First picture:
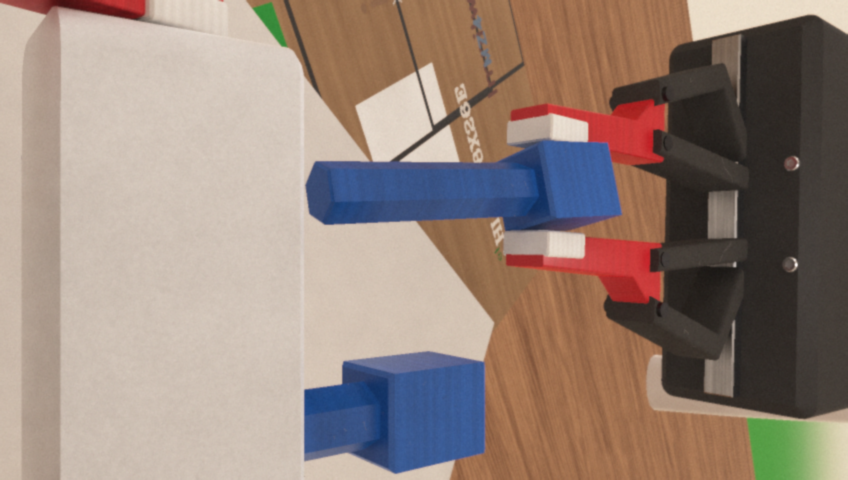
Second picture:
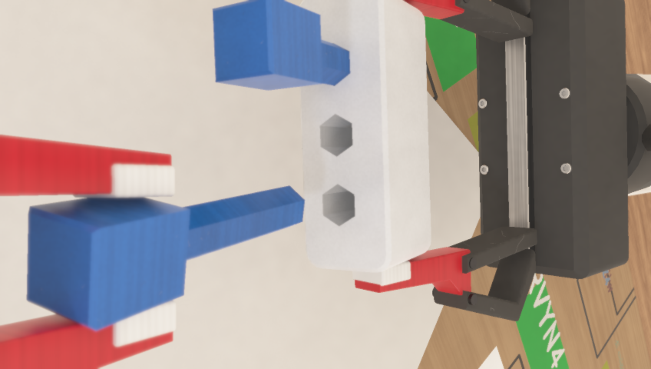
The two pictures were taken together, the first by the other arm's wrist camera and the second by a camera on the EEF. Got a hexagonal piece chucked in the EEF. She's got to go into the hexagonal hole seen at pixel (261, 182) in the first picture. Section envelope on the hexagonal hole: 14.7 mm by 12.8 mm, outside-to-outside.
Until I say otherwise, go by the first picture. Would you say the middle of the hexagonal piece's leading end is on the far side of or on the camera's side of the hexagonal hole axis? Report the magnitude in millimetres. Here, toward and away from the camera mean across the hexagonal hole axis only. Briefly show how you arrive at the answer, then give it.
The first picture: tip at [317, 192], hexagonal hole at [261, 182]
The second picture: tip at [288, 206], hexagonal hole at [338, 205]
Let g be the gap along the axis, d the offset away from the first picture's camera, and s the offset downward in the first picture
s ≈ 1.6 mm
In the first picture it looks 12.0 mm out along the axis: 0.91 g - 0.41 d = 12.0
In the second picture it looks 16.2 mm out along the axis: 0.5 g + 0.86 d - 0.06 s = 16.2
Solving: g = 17.2 mm, d = 8.9 mm
Answer: far side, 8.9 mm
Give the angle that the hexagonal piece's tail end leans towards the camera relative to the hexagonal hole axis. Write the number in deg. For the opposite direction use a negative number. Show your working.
Tip at [317, 192]
50 mm back along its center line: [495, 189]
If it were straight, that would be at [489, 200]
The difference has a component of 6.6 px towards the camera
At about 2.64 px/mm, that's 6.6 / 2.64 = 2.5 mm
Its tail end leans asin(2.5 / 50) = 3° that way, so its tip points away from the camera
Answer: 3
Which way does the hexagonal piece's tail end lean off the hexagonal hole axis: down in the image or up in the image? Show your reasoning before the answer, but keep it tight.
Tip at [317, 192]
50 mm back along its center line: [495, 189]
If it were straight, that would be at [489, 200]
The difference has a component of 11.4 px up in the image
At about 3.9 px/mm, that's 11.4 / 3.9 = 2.9 mm
Its tail end leans asin(2.9 / 50) = 3° that way, so its tip points down in the image
Answer: up
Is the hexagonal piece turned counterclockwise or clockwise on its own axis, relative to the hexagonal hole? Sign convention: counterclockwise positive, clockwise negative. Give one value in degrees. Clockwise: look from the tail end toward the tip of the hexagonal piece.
-11
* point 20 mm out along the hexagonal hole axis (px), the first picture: [350, 187]
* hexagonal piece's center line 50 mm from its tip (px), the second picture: [182, 235]
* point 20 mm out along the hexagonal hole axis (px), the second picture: [306, 210]
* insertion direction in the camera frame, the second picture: [0.52, -0.05, 0.85]
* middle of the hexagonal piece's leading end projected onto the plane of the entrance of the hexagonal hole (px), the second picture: [316, 202]
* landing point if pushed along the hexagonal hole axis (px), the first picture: [242, 189]
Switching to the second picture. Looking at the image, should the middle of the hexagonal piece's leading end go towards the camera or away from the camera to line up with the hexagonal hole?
towards
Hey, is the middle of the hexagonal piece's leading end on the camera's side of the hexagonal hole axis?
no
